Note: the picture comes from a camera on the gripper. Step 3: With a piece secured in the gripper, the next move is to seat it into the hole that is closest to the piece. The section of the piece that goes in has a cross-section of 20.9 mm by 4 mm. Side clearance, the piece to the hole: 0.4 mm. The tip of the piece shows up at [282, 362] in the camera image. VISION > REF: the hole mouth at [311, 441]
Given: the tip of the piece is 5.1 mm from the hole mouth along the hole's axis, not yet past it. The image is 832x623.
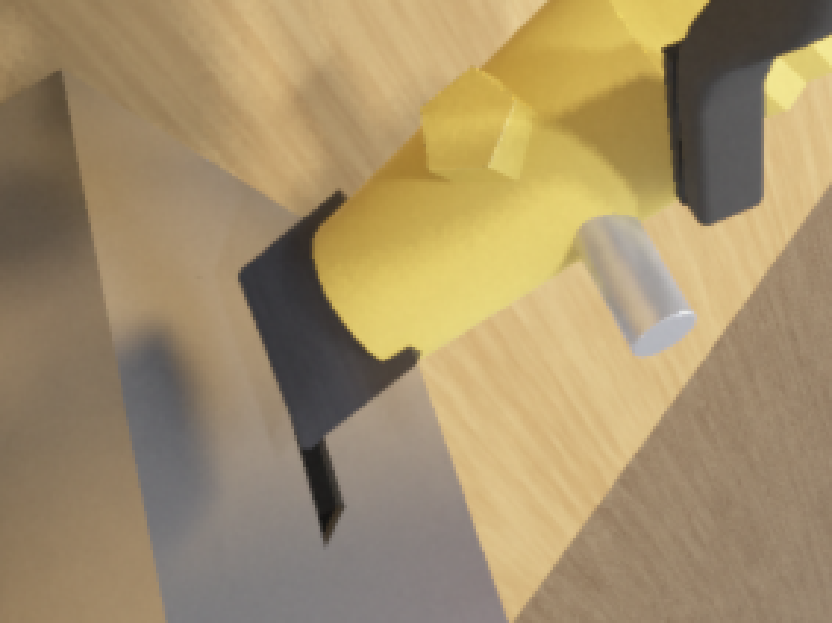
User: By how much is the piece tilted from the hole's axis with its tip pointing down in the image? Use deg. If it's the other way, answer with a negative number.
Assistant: 6
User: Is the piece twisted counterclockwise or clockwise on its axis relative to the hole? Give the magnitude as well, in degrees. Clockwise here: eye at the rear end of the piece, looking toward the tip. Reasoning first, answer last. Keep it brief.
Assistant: Across its tip, its midline runs from [252, 285] to [314, 444]
Matched to the hole, that would run from [257, 287] to [308, 444]
So it's rolled about 4° counterclockwise
=> counterclockwise, 4°
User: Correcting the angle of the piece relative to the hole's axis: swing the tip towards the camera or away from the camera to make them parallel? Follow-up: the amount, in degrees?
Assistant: towards, 6°
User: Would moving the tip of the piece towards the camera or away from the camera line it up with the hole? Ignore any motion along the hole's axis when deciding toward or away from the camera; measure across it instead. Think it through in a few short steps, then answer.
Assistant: Tip at [282, 362], hole at [311, 441]
Gap along the axis ≈ 5.1 mm
Pushed straight in, it lands at [238, 389]
Its miss has a component of 36.4 px towards the camera
Scale that way ≈ 4.72 px/mm
Offset = 36.4 / 4.72 = 7.7 mm
=> away
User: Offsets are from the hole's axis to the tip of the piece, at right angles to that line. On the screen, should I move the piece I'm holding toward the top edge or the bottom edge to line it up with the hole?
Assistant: bottom
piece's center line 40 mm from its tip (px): [596, 112]
